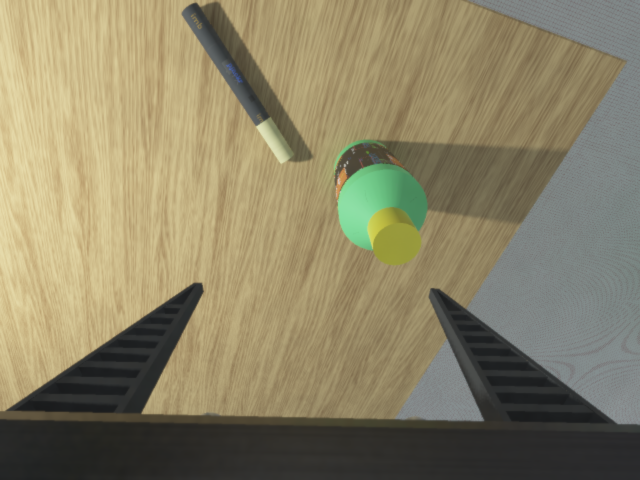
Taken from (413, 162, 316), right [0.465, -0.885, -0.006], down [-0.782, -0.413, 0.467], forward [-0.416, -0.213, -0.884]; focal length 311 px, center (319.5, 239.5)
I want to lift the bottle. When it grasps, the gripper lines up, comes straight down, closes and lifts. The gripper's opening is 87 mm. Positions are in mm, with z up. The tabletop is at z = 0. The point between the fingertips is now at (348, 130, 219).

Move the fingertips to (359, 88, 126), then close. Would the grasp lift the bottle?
Yes

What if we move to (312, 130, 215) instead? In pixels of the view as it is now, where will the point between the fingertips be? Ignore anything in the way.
(279, 342)

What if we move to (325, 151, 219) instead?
(242, 311)

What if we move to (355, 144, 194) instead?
(295, 230)

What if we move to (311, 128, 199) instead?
(285, 319)
